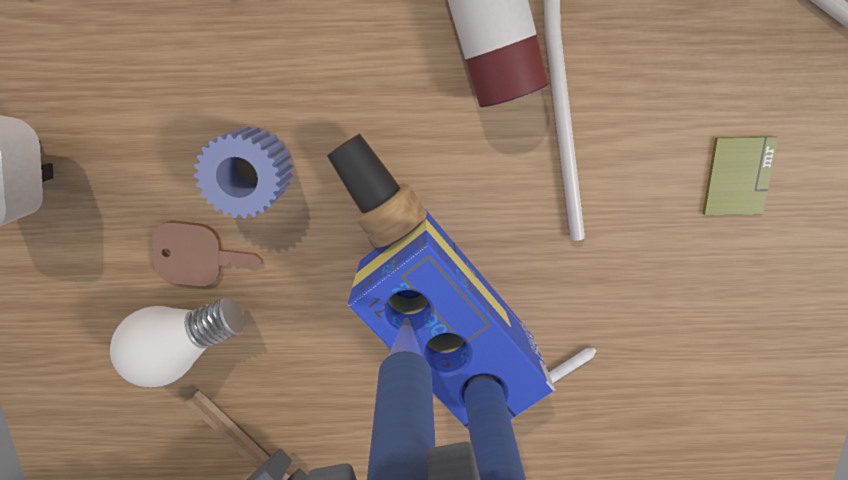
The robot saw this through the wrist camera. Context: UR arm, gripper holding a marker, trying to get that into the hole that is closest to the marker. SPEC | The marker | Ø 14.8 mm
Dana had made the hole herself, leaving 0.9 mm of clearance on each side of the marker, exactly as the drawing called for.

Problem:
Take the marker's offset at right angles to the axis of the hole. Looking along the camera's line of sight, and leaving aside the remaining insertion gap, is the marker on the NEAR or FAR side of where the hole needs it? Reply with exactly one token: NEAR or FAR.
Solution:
NEAR
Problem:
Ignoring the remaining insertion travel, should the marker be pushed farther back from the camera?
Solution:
Yes.
